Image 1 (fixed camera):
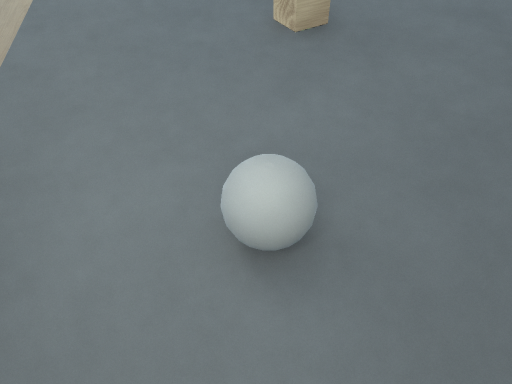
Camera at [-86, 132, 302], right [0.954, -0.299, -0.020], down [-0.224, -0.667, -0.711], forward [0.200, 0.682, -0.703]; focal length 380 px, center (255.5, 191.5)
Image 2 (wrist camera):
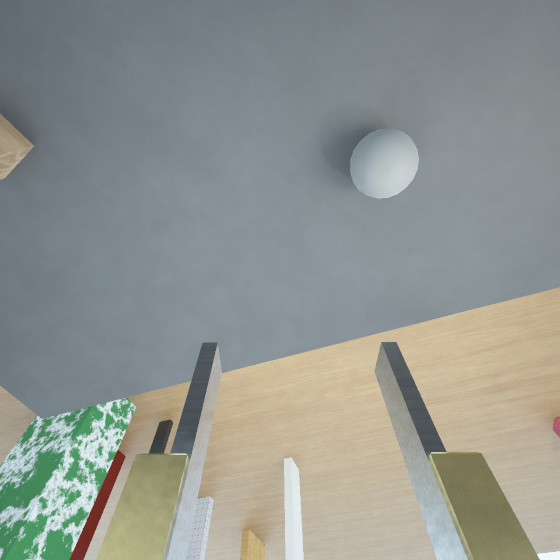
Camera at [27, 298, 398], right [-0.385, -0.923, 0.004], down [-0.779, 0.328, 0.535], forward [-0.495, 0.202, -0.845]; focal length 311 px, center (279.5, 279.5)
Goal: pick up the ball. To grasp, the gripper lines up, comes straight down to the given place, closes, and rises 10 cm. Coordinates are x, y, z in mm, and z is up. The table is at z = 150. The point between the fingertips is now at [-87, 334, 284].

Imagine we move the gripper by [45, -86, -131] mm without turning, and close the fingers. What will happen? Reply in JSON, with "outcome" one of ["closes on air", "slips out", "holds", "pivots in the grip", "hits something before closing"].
{"outcome": "holds"}

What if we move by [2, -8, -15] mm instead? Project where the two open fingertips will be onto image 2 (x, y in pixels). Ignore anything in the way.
[235, 329] and [383, 328]

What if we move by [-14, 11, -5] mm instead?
[215, 372] and [360, 372]
